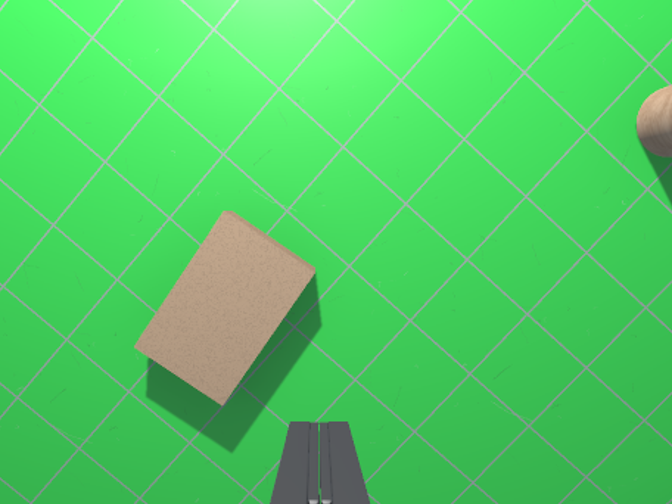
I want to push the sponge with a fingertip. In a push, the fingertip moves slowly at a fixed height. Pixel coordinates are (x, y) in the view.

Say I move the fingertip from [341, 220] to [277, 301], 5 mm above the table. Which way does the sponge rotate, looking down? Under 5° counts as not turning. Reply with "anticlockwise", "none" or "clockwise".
clockwise
